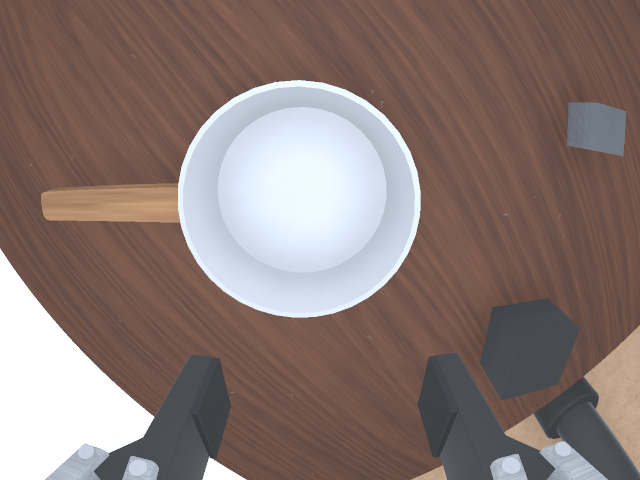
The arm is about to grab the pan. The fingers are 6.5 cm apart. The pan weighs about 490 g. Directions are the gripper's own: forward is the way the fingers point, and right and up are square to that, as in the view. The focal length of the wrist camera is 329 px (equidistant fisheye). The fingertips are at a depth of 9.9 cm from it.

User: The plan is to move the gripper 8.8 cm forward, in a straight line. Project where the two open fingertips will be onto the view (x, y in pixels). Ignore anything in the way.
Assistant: (265, 271) and (381, 270)

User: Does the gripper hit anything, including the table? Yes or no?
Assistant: No

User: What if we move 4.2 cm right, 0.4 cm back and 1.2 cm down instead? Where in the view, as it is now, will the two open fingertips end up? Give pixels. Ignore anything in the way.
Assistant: (353, 416) and (521, 395)

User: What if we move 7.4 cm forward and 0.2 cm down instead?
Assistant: (261, 286) and (386, 285)
